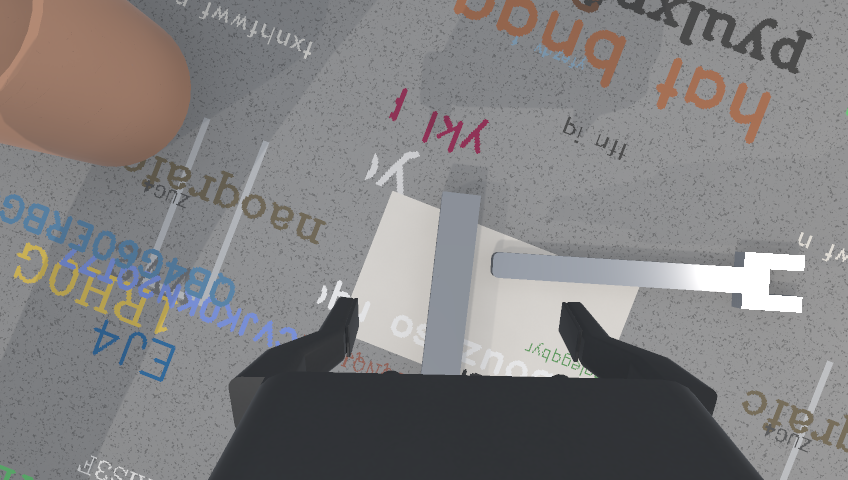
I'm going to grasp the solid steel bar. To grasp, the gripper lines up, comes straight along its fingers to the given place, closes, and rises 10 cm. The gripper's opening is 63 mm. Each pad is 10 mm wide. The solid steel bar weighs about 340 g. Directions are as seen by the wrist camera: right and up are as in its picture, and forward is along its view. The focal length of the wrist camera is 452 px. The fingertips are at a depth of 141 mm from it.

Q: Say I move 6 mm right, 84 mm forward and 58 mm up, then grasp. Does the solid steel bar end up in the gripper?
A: No

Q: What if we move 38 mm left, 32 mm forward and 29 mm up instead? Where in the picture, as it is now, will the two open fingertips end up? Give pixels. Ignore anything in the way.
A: [273, 223] and [436, 226]

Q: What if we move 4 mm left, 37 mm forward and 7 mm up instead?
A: [362, 279] and [522, 283]

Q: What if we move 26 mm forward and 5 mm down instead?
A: [368, 315] and [538, 319]

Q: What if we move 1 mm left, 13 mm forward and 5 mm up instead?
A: [360, 290] and [544, 294]

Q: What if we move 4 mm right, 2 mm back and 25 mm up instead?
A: [369, 233] and [573, 237]

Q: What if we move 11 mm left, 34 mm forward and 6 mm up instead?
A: [342, 283] and [504, 287]

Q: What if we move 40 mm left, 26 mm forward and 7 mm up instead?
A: [260, 282] and [430, 285]

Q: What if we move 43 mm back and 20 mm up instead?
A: [330, 249] and [620, 255]
